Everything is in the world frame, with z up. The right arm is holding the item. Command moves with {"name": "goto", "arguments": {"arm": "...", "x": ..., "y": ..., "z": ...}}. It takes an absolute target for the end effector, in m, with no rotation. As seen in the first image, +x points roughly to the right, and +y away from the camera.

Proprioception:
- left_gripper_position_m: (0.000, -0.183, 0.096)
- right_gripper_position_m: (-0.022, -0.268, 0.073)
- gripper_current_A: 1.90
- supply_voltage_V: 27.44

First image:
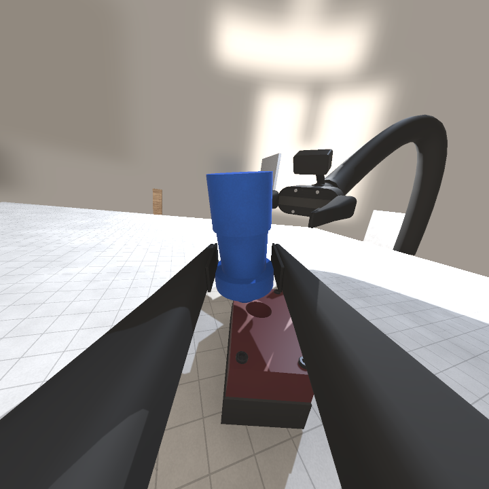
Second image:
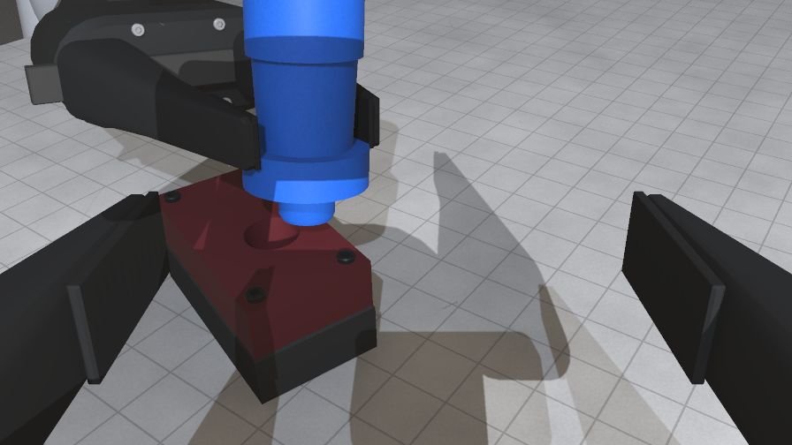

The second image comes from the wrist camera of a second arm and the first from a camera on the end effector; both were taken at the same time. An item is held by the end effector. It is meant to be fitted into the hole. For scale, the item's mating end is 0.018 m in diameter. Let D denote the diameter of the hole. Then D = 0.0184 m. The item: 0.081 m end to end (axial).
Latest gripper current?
1.90 A

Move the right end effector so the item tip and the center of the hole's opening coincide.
{"name": "goto", "arguments": {"arm": "right", "x": -0.011, "y": -0.274, "z": 0.067}}

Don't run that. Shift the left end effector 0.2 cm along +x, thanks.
{"name": "goto", "arguments": {"arm": "left", "x": 0.002, "y": -0.183, "z": 0.096}}
